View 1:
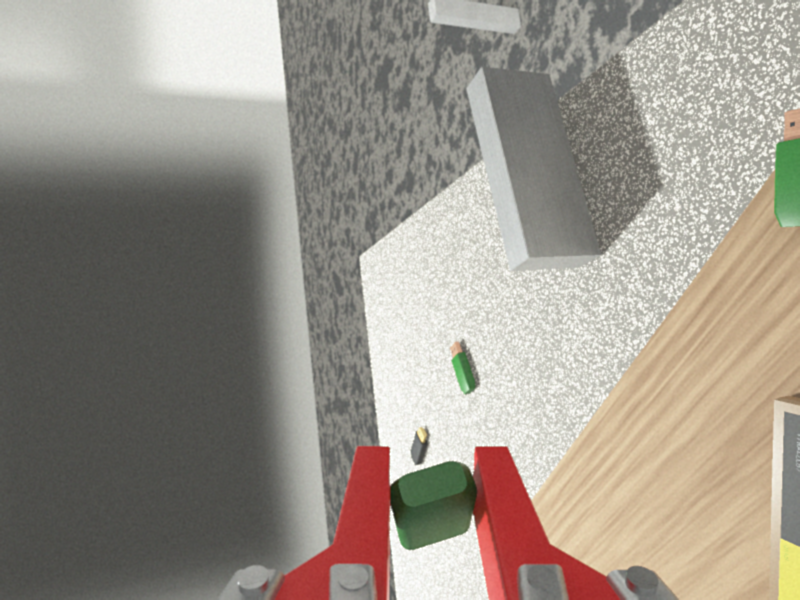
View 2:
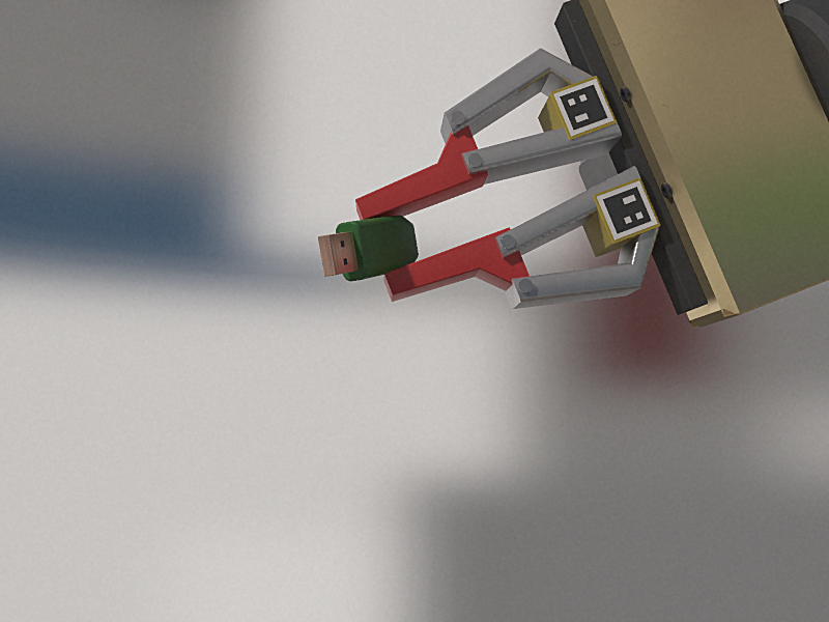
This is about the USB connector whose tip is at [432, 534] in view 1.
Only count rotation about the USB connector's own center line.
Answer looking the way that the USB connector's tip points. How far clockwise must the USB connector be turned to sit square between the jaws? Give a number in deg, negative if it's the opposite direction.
16
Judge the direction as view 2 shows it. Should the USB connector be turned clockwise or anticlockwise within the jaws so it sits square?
Anticlockwise
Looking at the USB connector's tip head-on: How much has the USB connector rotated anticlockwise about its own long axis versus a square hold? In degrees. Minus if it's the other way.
-16
